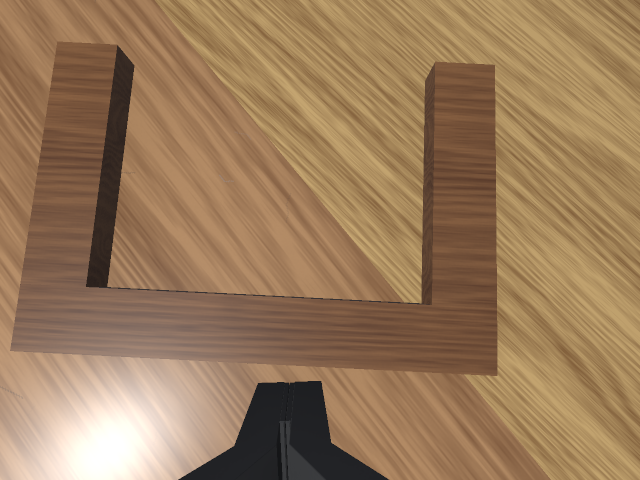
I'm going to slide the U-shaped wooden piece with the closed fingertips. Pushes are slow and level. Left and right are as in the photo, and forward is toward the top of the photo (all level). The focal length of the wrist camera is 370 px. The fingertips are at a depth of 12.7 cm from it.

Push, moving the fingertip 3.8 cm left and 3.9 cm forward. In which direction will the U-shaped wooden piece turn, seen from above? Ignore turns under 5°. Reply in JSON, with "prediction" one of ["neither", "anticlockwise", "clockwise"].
{"prediction": "clockwise"}
